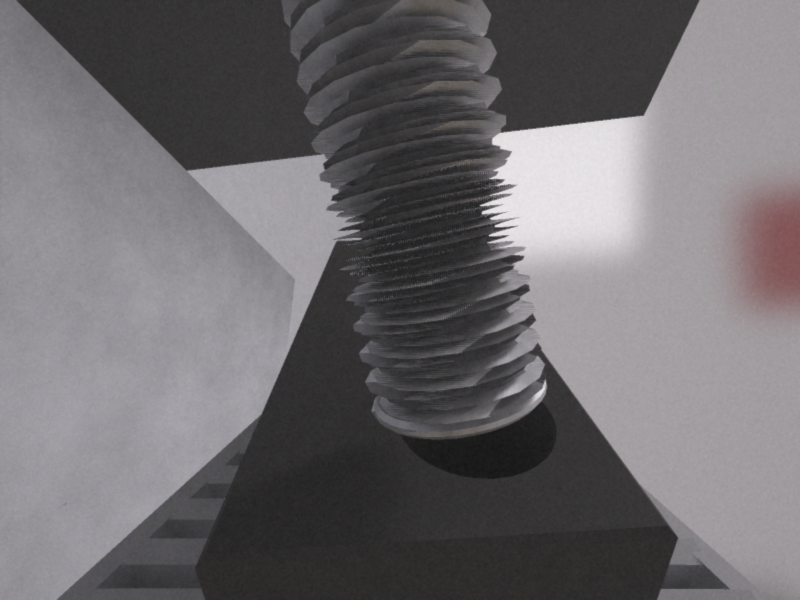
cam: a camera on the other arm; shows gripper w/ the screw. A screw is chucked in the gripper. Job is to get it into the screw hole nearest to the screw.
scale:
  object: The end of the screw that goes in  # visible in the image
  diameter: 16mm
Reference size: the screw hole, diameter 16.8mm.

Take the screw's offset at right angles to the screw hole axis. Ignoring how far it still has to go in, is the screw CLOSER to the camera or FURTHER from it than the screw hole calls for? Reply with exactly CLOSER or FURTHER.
CLOSER
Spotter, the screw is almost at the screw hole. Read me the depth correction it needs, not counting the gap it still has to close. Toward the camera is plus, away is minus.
-5.2 mm
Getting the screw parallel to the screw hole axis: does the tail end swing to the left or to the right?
right
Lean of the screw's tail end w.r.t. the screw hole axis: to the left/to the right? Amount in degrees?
left, 13°
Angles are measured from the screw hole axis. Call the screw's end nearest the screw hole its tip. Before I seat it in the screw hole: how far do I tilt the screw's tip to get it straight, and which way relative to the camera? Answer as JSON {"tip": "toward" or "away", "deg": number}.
{"tip": "away", "deg": 12}
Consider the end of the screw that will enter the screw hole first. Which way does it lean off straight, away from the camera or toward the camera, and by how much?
Toward the camera, 12°
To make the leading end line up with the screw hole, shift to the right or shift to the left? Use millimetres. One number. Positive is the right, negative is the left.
1.6
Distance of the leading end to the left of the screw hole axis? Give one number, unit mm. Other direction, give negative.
1.6
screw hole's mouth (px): [474, 416]
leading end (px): [458, 396]
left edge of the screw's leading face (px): [383, 406]
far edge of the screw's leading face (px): [464, 368]
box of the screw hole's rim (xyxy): [397, 373, 556, 478]
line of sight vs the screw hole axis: 51°
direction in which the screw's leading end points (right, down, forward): [0.20, 0.97, 0.14]
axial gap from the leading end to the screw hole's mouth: 6.2 mm
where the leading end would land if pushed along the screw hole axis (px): [456, 449]
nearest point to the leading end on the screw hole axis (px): [477, 367]
